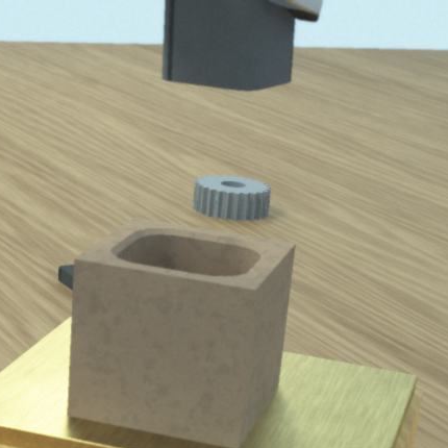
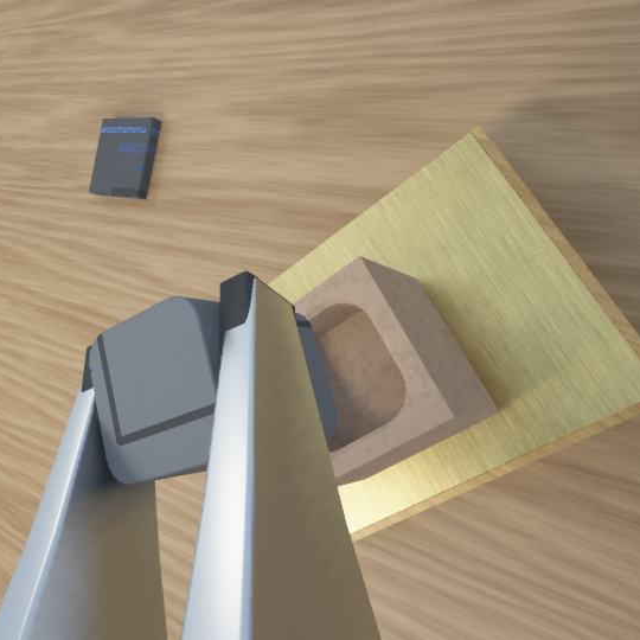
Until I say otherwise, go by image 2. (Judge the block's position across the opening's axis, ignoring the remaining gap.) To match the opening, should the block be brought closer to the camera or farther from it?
Farther
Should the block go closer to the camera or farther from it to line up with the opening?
Farther
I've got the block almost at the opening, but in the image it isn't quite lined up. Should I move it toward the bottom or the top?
top
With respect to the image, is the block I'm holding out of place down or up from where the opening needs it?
down
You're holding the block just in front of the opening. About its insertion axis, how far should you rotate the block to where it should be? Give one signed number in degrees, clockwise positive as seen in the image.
-12°
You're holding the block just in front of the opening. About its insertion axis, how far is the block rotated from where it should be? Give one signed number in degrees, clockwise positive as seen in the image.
+12°
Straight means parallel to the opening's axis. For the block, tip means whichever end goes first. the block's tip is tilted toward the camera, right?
yes
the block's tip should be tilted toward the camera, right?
no
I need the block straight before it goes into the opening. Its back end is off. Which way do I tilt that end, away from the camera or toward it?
Toward the camera.
